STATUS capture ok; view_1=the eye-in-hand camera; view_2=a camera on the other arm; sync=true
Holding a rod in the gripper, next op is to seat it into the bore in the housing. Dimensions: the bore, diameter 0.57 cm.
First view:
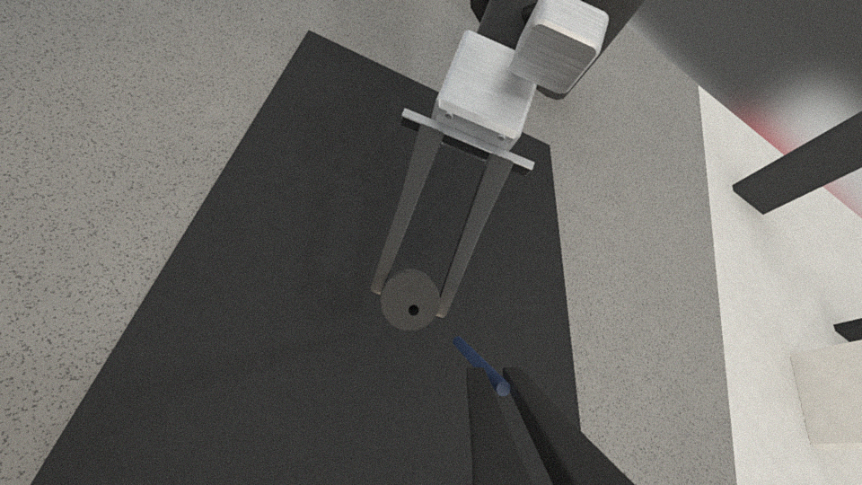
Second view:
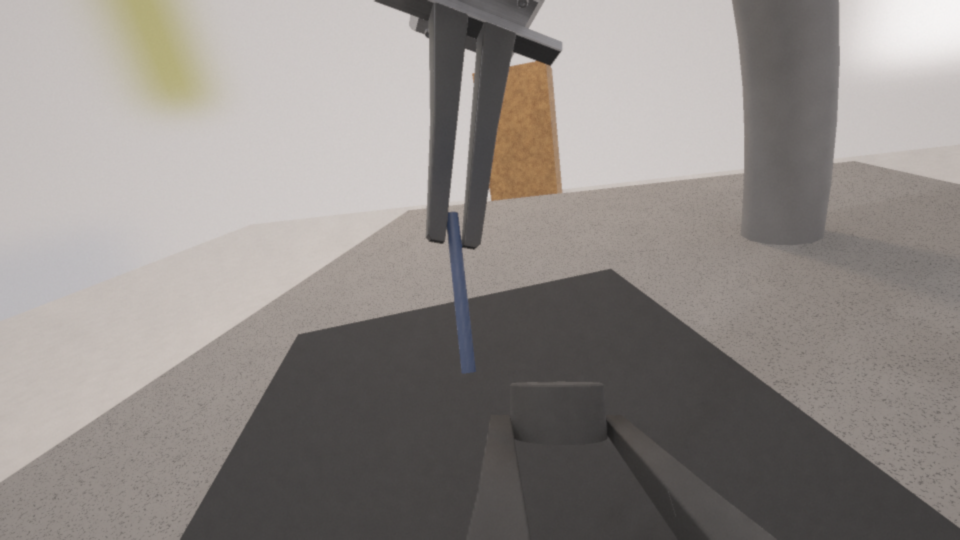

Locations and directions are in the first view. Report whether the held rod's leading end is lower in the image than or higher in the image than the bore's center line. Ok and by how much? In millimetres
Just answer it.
16 mm lower
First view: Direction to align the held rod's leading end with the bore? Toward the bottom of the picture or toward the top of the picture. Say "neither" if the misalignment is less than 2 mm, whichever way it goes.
Up
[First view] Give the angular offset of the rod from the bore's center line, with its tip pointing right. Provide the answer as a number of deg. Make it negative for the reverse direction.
-6.9
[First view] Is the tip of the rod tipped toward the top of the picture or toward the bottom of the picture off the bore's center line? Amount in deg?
0.4 degrees down
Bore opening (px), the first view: (413, 310)
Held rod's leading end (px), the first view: (457, 341)
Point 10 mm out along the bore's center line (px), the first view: (414, 314)
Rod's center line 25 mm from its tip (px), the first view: (472, 356)
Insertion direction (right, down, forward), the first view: [-0.09, -0.01, 1.00]
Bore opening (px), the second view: (544, 382)
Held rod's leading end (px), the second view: (468, 372)
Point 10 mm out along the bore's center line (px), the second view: (543, 353)
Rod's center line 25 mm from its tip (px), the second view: (461, 305)
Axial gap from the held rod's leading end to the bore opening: 4 mm
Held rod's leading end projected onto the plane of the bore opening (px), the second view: (468, 382)
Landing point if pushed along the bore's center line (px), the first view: (456, 339)
